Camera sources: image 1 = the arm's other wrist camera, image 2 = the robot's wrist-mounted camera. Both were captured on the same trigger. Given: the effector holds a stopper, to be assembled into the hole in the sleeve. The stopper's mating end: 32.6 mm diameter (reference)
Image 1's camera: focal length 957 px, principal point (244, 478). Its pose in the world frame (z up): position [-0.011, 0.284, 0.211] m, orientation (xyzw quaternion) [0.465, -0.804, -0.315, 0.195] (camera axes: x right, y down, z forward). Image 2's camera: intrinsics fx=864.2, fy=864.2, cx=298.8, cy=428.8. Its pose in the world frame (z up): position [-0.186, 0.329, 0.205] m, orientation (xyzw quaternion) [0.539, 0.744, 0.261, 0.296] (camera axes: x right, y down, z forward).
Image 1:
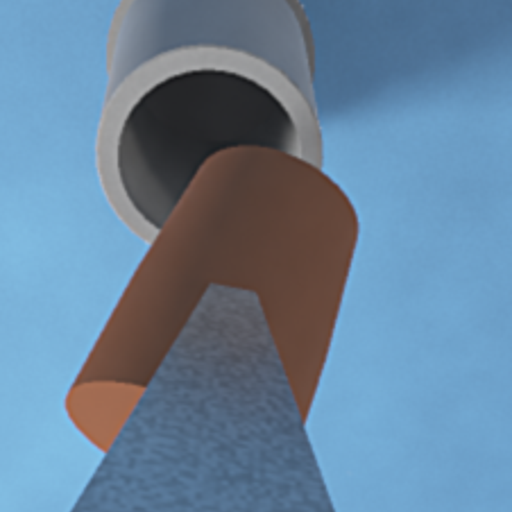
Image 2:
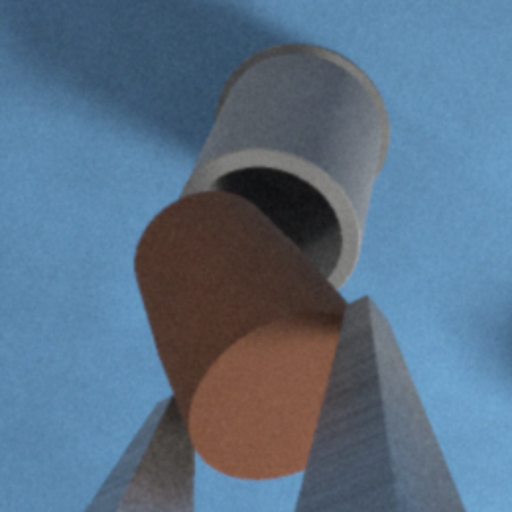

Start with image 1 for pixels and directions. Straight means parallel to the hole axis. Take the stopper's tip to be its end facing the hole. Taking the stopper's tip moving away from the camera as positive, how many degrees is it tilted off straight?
-23°
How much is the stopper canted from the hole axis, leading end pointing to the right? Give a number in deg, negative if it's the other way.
22
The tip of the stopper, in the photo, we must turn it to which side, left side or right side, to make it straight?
left
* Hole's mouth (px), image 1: (209, 162)
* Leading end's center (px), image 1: (276, 210)
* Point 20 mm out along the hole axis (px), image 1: (209, 217)
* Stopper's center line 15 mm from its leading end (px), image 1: (245, 283)
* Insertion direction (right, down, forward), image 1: [-0.02, -0.69, 0.73]
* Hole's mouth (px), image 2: (267, 236)
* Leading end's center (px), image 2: (204, 257)
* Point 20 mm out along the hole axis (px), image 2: (248, 291)
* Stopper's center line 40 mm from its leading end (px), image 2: (279, 381)
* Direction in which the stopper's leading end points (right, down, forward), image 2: [-0.38, -0.65, 0.66]
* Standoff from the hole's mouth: 0.0196 m
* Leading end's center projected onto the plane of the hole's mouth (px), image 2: (226, 204)
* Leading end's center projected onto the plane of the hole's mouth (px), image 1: (271, 157)
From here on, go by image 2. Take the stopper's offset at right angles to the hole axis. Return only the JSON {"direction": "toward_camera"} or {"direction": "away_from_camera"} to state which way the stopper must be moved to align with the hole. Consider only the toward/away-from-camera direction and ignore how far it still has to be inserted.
{"direction": "away_from_camera"}
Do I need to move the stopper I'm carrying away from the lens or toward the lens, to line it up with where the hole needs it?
I need to move it away from the lens.
